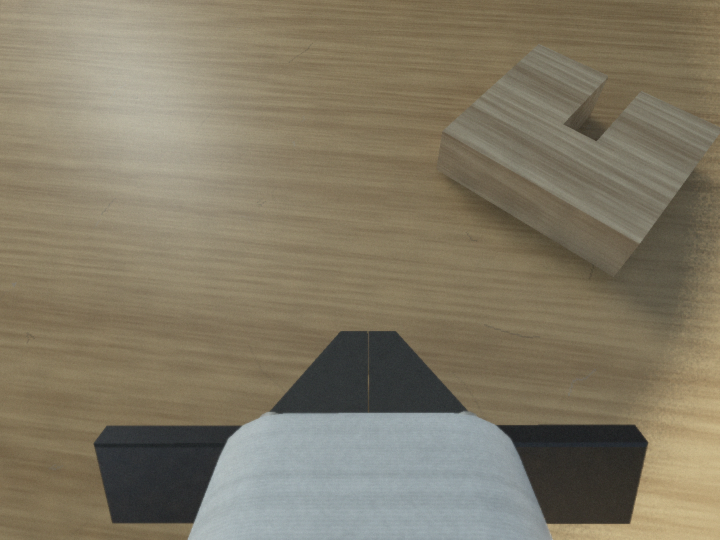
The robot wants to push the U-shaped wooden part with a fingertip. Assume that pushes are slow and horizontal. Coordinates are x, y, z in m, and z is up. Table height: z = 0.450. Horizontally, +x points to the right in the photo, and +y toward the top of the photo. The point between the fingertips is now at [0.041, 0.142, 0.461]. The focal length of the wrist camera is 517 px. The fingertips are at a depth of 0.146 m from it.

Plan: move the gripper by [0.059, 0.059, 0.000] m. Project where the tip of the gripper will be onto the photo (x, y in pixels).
[539, 180]

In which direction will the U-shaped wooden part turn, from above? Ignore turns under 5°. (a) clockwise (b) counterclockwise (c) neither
c

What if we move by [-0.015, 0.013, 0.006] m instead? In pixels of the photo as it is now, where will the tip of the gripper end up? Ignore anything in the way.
[314, 291]

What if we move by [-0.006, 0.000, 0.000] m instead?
[345, 341]

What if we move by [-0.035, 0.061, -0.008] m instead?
[268, 193]
